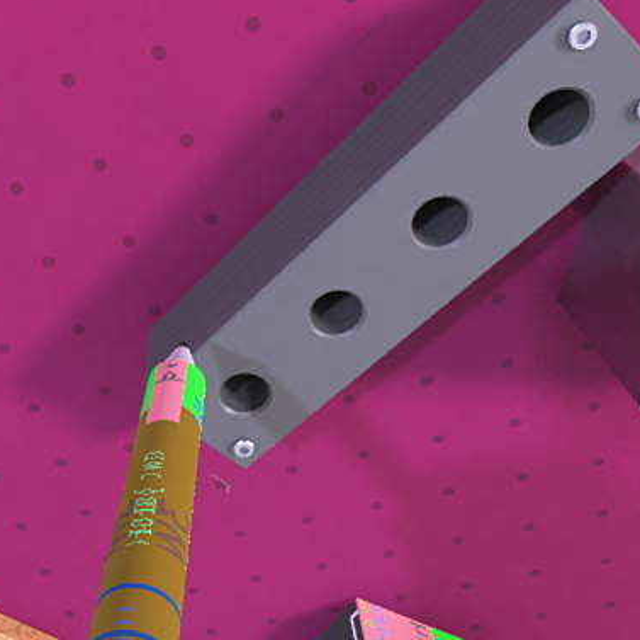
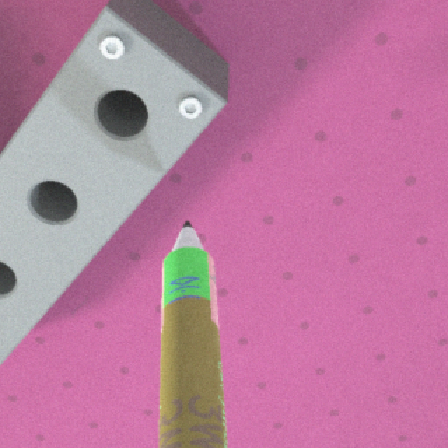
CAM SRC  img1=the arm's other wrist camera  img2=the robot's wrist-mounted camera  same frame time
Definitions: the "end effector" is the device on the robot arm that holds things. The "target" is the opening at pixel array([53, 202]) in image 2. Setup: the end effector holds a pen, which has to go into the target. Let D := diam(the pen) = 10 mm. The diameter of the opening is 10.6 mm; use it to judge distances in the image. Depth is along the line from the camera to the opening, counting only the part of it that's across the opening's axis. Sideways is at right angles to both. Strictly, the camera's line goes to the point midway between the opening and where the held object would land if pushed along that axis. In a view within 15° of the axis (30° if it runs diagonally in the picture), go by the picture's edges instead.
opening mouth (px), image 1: (336, 314)
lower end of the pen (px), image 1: (183, 344)
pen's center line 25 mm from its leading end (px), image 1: (170, 419)
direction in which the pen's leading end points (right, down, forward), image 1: [0.09, -0.35, 0.93]
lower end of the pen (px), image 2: (187, 222)
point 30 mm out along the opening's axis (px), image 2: (13, 281)
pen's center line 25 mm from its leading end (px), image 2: (189, 304)
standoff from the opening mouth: 9.9 mm
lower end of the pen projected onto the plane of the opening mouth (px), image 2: (190, 199)
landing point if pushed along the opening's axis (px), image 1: (184, 315)
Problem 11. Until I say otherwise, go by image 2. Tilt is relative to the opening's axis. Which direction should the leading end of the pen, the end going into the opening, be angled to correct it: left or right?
right
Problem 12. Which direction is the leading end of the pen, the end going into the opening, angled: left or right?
left
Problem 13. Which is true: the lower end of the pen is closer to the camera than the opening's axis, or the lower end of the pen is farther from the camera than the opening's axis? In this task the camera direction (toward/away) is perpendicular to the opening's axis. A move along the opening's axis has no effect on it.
closer
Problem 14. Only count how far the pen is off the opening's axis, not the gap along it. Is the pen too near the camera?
Yes
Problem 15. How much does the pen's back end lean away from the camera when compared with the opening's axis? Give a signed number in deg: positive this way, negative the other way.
+5
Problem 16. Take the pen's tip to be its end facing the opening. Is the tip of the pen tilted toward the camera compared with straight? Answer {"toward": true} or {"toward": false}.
{"toward": true}
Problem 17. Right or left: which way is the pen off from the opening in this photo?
It's off to the right.
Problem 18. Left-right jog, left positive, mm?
28.8 mm
